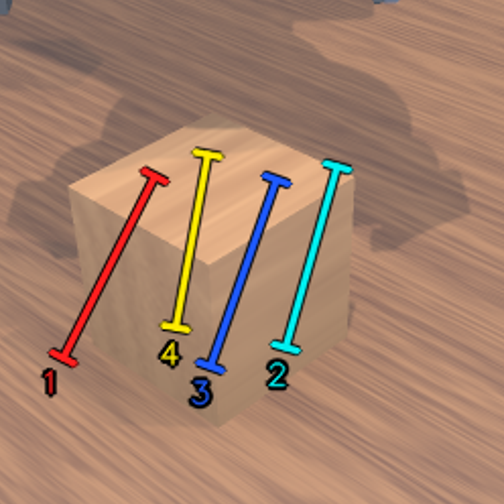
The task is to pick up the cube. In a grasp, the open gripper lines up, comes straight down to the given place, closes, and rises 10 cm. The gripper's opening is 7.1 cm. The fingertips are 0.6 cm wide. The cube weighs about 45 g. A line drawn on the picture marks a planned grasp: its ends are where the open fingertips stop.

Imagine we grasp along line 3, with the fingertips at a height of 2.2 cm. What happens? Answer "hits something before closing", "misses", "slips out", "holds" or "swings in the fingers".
holds
